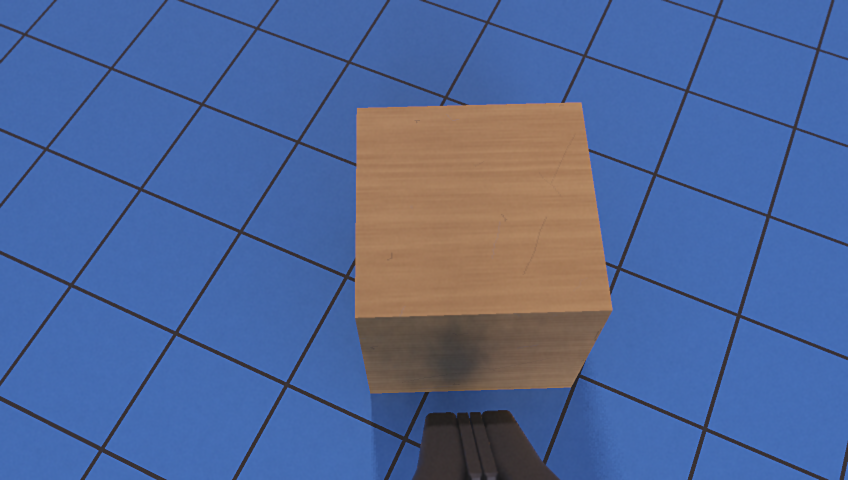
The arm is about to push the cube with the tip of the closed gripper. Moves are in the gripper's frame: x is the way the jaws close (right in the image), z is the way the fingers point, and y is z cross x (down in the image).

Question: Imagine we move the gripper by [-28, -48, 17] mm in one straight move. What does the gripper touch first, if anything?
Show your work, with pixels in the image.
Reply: Path of the gripper's tip: [470, 463] to [320, 212]
Height above the table: 23 mm to 36 mm
After 16 mm, a finger hits the cube at [460, 338].
Answer: The cube
